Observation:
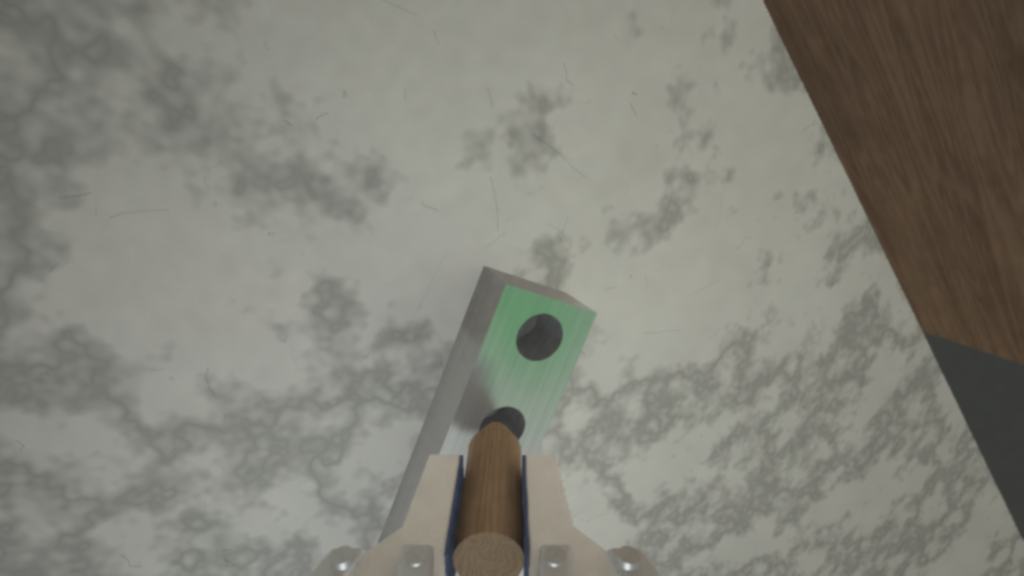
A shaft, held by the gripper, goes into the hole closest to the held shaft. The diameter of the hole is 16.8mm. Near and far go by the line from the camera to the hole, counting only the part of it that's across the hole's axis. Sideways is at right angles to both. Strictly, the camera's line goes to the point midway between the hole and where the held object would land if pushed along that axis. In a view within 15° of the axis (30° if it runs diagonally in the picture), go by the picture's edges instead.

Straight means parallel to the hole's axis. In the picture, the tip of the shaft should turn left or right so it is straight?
left

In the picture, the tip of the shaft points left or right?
right

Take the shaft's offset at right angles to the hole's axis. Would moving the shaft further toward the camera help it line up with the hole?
No

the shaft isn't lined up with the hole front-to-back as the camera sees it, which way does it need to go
back, away from the camera

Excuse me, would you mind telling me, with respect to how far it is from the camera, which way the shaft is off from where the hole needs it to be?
Too near the camera

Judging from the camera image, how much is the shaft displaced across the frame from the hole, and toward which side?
2.3 mm toward the left

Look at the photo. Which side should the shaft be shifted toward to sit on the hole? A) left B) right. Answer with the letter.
B

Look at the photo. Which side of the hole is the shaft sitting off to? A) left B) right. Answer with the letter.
A
